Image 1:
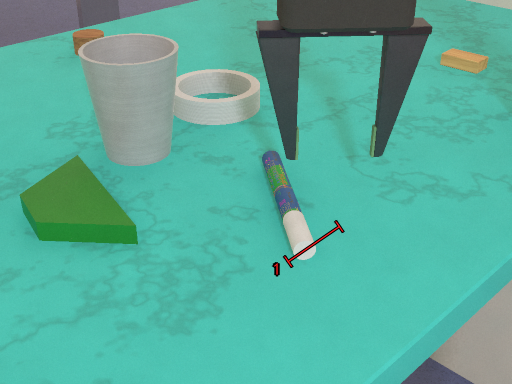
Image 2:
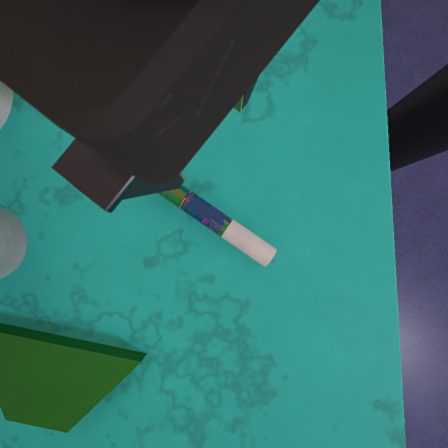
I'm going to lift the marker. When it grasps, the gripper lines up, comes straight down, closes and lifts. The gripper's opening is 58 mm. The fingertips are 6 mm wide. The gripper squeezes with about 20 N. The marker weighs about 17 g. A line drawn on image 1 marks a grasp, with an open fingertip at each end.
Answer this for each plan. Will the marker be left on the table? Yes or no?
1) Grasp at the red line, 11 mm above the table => Yes
